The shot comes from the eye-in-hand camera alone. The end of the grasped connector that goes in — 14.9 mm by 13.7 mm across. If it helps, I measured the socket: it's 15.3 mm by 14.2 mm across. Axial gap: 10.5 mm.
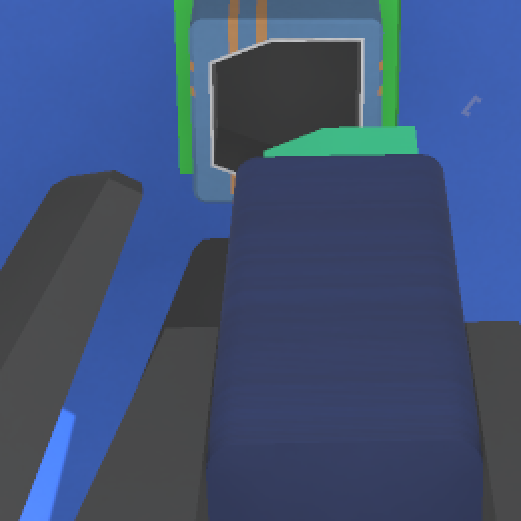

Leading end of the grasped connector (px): (340, 199)
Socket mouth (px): (286, 114)
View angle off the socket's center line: 24 degrees
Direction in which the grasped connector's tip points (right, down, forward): [-0.03, -0.41, 0.91]
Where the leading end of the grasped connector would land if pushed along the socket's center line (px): (337, 150)
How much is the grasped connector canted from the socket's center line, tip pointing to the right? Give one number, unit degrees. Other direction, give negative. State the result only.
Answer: 1
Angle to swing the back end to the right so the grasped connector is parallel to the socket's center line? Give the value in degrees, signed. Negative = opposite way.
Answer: 1
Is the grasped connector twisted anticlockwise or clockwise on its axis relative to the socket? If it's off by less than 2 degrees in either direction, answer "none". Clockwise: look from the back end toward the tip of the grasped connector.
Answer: none
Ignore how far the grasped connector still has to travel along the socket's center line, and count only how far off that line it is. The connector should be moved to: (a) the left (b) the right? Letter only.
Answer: a
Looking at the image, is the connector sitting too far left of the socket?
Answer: No
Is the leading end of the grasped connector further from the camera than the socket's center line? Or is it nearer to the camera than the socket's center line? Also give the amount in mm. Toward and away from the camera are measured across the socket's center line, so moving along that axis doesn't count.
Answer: 4.1 mm further
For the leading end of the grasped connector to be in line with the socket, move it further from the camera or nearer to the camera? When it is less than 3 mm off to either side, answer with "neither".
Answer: Nearer
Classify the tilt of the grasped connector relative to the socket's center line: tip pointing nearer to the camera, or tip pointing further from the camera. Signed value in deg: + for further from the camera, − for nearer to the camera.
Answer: 0
